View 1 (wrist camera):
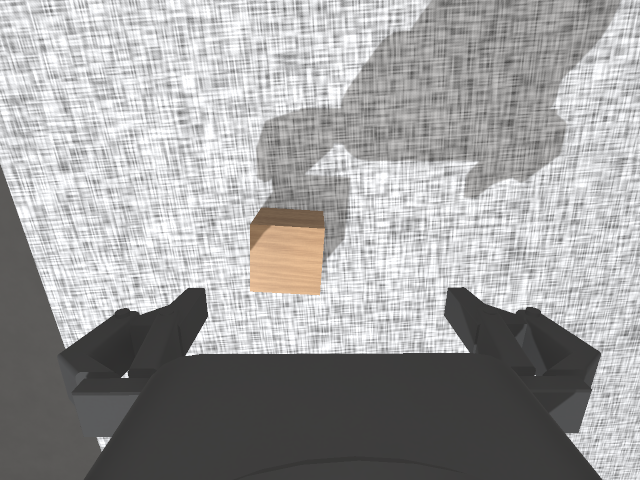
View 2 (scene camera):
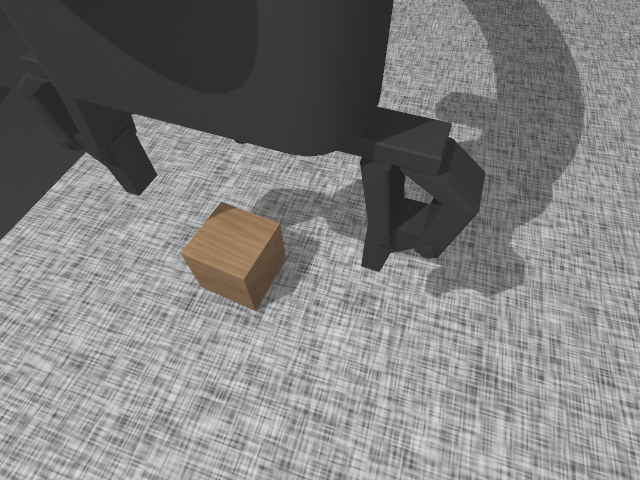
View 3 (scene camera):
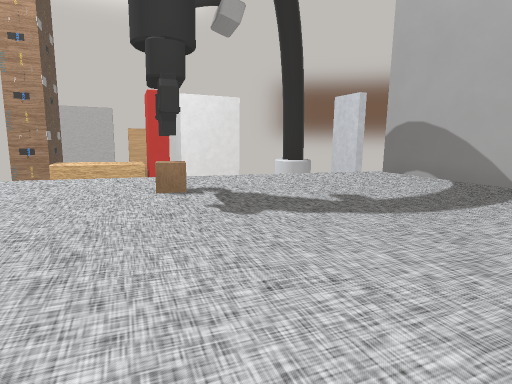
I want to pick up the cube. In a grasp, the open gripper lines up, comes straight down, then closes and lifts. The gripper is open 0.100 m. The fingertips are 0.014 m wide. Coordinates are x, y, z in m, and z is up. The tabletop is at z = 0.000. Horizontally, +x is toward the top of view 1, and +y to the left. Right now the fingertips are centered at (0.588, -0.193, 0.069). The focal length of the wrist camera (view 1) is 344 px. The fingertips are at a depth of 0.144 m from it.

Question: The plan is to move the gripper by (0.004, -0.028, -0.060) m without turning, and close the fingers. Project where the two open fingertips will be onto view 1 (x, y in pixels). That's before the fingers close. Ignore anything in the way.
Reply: (284, 245) and (456, 245)

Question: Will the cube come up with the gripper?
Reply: No

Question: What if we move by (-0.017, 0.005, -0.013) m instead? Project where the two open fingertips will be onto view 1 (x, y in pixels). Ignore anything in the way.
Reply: (208, 321) and (420, 320)

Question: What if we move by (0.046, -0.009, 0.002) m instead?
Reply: (216, 194) and (487, 195)
